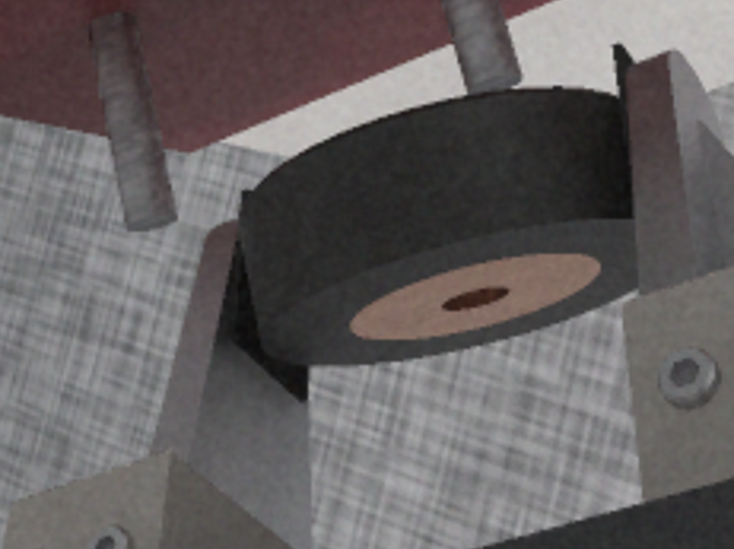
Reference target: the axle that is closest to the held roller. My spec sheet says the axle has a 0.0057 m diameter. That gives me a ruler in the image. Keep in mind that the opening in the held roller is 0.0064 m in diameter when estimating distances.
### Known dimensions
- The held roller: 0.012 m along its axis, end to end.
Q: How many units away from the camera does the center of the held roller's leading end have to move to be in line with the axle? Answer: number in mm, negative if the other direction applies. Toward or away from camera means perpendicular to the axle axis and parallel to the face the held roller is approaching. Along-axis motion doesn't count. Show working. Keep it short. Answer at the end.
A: Leading end at (442, 172), axle at (495, 85)
Gap along the axis ≈ 8.1 mm
Pushed straight on, it lands at (421, 93)
Its miss has a component of 12.9 px closer to the camera
Scale that way ≈ 2.9 px/mm
Offset = 12.9 / 2.9 = 4.4 mm
Final answer: 4.4

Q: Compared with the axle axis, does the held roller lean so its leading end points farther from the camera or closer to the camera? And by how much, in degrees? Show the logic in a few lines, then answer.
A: If it were straight, the held roller would be seen about 76° from end-on
It's seen about 72° from end-on
Its rear end leans 76 - 72 = 4° closer to the camera, so its leading end points farther from the camera
Final answer: 4° farther

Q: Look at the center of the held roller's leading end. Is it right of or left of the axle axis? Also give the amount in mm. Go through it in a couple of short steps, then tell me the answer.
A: Leading end at (442, 172), axle at (495, 85)
Gap along the axis ≈ 8.1 mm
Pushed straight on, it lands at (421, 93)
Its miss has a component of 73.2 px left
Scale that way ≈ 10.33 px/mm
Offset = 73.2 / 10.33 = 7.1 mm
Final answer: 7.1 mm left

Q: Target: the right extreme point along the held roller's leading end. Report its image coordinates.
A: (647, 118)

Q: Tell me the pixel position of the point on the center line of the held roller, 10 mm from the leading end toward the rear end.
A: (469, 274)

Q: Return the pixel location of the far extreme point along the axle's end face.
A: (496, 93)

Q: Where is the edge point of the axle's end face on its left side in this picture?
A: (467, 93)

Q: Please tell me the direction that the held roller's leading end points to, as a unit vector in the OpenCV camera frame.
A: [-0.21, -0.87, 0.45]

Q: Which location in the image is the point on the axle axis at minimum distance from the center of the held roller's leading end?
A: (517, 163)
